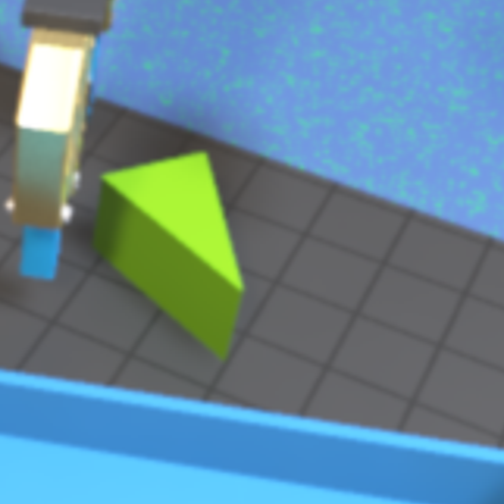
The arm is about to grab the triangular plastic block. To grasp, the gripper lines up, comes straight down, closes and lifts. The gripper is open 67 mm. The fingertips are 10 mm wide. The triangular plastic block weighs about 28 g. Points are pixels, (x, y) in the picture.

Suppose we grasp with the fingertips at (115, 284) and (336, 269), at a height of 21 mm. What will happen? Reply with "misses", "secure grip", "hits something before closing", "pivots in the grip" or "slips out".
secure grip
